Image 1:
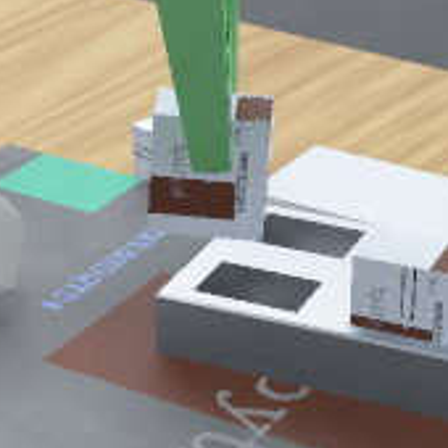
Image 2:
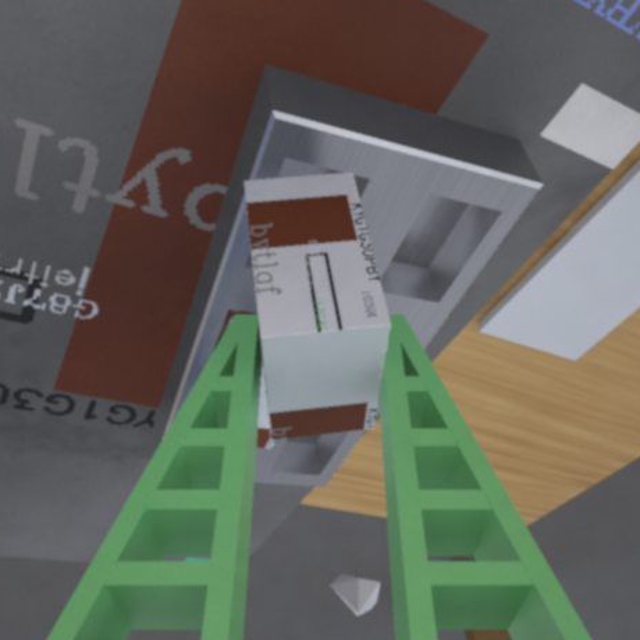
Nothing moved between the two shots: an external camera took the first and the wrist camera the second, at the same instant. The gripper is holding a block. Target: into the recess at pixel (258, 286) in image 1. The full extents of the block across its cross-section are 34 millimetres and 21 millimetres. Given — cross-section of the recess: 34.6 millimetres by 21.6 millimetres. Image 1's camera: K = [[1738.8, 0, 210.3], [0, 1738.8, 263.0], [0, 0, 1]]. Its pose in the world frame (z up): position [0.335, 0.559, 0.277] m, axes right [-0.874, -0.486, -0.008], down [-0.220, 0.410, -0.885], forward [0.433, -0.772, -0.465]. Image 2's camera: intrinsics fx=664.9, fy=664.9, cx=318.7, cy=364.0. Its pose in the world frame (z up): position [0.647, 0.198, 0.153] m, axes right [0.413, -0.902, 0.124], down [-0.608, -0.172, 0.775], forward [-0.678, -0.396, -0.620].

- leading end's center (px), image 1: (207, 221)
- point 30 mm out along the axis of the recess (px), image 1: (258, 198)
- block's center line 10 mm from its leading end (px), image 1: (209, 191)
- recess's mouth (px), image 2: (304, 225)
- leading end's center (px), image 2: (299, 240)
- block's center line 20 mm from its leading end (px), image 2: (311, 312)
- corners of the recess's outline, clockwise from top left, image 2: (285, 157), (370, 178), (320, 280), (244, 266)
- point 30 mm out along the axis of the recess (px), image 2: (318, 311)
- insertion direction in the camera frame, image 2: [-0.12, -0.77, 0.62]
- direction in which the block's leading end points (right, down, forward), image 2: [-0.13, -0.81, 0.57]
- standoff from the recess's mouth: 23.4 mm
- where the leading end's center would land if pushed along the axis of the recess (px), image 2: (289, 174)
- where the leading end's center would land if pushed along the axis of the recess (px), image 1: (207, 289)

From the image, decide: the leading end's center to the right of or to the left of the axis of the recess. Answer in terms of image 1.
left

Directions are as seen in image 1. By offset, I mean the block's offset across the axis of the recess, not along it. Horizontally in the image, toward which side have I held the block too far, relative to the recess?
The left.

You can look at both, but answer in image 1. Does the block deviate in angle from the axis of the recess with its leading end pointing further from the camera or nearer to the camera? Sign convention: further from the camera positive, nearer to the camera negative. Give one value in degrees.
0

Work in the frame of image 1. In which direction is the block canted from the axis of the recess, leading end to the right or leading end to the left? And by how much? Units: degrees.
4° left

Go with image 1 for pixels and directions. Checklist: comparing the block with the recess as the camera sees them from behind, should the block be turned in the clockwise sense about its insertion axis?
Yes

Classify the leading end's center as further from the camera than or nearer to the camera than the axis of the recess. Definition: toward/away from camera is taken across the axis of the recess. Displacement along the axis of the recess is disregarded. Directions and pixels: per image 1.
nearer

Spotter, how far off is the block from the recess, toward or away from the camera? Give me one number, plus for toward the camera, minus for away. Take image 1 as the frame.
+2.2 mm

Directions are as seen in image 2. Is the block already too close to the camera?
Yes

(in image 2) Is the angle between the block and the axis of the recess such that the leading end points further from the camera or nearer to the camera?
nearer

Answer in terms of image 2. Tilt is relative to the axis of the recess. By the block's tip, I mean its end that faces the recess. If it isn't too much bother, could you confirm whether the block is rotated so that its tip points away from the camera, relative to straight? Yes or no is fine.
No
